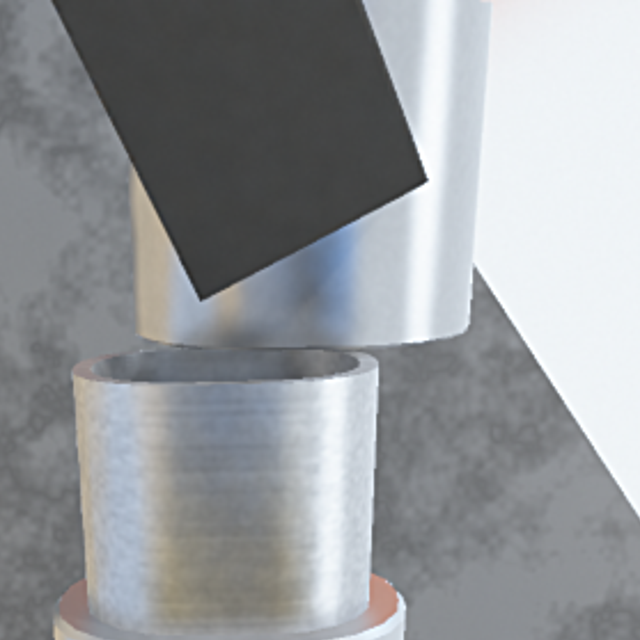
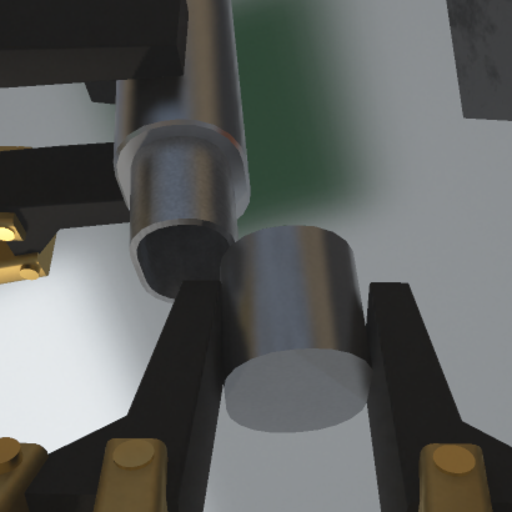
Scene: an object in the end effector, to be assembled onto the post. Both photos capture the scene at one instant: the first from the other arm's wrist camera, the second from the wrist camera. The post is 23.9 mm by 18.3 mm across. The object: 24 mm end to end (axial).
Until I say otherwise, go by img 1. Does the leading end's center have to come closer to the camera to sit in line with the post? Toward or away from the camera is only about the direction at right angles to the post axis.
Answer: Yes

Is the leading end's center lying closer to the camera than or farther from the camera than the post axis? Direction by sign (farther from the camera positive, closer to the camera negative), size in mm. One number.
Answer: 17.3

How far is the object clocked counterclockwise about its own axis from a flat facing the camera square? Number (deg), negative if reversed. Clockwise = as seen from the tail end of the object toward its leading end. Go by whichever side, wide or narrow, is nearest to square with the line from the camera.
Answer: -1

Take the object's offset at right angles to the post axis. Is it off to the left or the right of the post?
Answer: right

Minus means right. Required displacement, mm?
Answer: 6.3 mm

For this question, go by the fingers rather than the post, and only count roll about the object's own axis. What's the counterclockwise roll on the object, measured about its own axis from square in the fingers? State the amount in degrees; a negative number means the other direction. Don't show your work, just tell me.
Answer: -1

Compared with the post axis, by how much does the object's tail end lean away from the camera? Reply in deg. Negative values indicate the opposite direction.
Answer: -1

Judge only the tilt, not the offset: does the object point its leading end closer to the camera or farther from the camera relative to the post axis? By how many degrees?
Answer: 1° farther
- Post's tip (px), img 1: (225, 364)
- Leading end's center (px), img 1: (300, 327)
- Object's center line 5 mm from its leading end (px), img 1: (300, 267)
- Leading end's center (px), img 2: (286, 278)
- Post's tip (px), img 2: (187, 265)
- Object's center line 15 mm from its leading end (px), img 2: (293, 348)
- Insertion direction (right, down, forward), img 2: [-0.09, -0.85, 0.51]
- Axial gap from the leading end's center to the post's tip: 0.4 mm
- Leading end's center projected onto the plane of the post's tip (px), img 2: (286, 276)
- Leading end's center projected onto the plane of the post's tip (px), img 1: (300, 332)

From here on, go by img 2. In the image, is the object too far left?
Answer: No

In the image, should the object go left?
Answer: Yes
